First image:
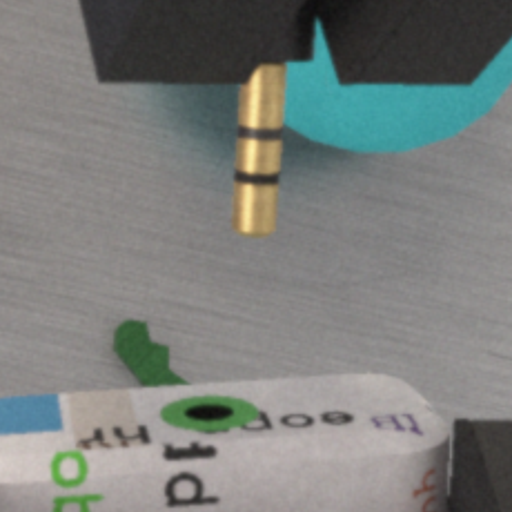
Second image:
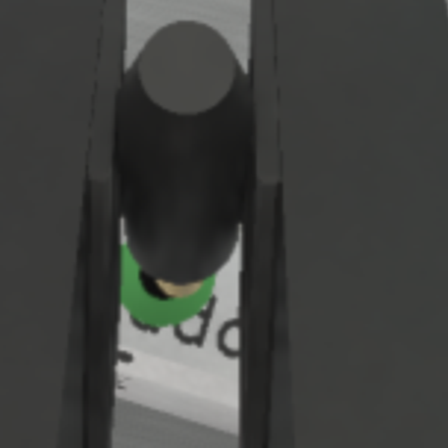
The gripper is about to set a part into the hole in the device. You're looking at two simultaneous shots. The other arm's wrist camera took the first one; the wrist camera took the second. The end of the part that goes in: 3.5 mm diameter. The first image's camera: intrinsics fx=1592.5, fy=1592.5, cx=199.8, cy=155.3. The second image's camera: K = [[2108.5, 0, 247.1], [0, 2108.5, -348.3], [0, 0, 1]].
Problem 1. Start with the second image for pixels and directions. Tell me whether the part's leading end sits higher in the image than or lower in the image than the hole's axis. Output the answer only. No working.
Lower
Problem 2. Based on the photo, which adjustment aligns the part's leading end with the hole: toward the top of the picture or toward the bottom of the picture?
Up
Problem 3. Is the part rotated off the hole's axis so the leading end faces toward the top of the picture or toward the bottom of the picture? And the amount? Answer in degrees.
0°
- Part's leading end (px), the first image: (253, 234)
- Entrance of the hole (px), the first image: (209, 413)
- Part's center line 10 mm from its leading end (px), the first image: (261, 108)
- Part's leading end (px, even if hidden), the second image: (180, 273)
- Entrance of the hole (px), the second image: (164, 273)
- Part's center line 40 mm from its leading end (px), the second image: (185, 109)
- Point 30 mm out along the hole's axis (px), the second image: (125, 169)
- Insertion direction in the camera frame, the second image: [0.05, 0.48, 0.87]
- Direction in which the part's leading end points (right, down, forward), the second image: [-0.03, 0.48, 0.88]
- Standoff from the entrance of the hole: 15.4 mm
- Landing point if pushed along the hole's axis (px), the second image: (196, 318)
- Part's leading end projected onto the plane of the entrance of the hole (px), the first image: (255, 421)
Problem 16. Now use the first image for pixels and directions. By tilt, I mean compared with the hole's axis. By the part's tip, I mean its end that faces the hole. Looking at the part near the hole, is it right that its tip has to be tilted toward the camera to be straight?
No
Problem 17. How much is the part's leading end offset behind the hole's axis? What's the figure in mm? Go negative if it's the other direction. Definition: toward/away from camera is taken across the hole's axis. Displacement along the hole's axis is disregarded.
-2.0
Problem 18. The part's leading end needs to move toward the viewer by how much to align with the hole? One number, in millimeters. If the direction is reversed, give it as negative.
-2.0
